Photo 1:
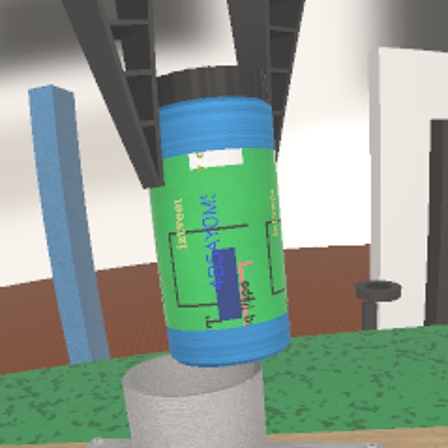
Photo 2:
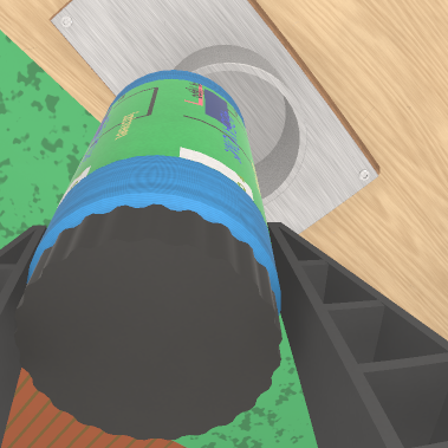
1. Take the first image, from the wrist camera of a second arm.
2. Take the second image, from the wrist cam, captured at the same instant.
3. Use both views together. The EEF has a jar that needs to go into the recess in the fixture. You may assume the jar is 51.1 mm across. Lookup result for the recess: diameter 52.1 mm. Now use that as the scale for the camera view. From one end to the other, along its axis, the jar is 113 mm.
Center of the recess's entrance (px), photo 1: (191, 370)
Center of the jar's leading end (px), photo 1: (231, 349)
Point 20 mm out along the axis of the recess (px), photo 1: (186, 322)
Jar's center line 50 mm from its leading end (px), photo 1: (217, 231)
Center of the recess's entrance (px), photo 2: (228, 141)
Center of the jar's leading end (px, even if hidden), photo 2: (174, 138)
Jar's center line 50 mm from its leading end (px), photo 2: (166, 200)
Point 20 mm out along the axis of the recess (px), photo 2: (230, 159)
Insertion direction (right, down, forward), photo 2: [0.11, -0.30, 0.95]
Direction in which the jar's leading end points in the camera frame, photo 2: [0.09, -0.35, 0.93]
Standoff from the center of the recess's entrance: 4 mm
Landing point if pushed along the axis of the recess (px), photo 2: (174, 135)
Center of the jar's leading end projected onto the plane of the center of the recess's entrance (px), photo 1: (231, 358)
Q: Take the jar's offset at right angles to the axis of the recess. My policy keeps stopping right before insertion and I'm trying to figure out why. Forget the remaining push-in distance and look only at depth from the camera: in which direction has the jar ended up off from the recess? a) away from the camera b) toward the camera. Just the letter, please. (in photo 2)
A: b
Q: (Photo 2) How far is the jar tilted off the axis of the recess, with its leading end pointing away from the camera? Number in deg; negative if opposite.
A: -3
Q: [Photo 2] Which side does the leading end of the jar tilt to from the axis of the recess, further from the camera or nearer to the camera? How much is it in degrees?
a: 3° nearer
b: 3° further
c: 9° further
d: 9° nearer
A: a
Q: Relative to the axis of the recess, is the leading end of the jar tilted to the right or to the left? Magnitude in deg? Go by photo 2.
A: Left, 1°
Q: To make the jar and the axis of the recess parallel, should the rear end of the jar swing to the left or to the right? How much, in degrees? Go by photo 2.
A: Left, 1°
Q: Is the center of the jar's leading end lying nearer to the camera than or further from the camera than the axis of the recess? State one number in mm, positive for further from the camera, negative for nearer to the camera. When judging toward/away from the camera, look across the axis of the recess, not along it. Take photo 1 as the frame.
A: 9
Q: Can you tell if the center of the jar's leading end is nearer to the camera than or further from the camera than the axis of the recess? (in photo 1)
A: Further
